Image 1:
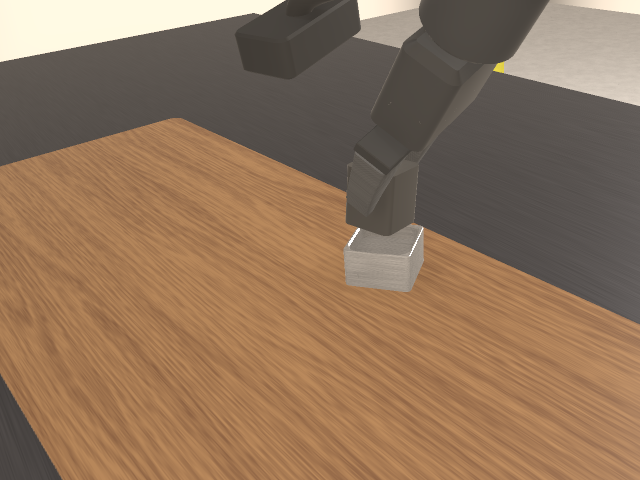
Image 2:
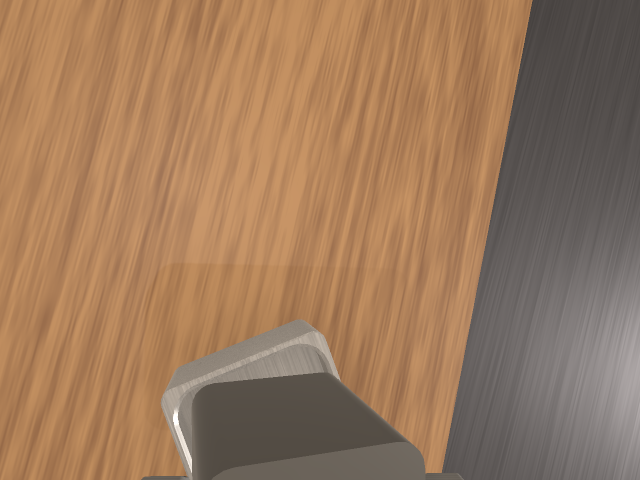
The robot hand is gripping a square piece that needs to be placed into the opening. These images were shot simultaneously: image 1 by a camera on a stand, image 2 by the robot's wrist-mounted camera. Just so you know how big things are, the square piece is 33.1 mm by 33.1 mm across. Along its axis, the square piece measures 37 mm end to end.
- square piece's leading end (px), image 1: x=379, y=221
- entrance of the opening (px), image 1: x=384, y=237

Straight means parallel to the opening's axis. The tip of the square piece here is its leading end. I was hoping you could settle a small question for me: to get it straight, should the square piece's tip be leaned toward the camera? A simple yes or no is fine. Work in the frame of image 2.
No

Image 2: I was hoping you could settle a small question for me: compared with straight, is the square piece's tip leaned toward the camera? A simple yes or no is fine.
Yes
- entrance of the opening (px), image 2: x=271, y=440
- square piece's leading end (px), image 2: x=270, y=453
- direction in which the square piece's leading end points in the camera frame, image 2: [-0.30, 0.00, 0.96]
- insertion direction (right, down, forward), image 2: [-0.20, 0.05, 0.98]

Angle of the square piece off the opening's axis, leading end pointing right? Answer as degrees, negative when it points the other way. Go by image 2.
-5

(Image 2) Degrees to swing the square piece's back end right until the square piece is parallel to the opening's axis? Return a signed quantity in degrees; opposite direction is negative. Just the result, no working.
-5
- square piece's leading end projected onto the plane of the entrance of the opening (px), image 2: x=266, y=433

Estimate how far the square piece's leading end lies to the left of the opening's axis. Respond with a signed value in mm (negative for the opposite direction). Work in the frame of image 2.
0.9

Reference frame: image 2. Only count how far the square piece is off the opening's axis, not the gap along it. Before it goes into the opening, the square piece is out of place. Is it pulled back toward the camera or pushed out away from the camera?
Pulled back

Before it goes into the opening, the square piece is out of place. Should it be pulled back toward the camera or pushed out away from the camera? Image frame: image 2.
Pushed out

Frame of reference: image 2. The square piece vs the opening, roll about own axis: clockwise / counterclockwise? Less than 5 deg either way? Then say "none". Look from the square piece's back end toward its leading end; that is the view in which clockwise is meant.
clockwise

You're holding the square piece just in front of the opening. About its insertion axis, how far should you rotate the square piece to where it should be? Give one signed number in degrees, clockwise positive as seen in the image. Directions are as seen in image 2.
-19°
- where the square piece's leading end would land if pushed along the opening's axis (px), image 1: x=380, y=237
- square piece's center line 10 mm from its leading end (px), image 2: x=280, y=475
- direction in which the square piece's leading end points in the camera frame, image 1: [-0.02, 0.90, 0.43]
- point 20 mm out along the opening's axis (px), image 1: x=382, y=209

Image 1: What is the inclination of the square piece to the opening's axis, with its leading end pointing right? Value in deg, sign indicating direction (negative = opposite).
-6

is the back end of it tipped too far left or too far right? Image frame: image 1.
right
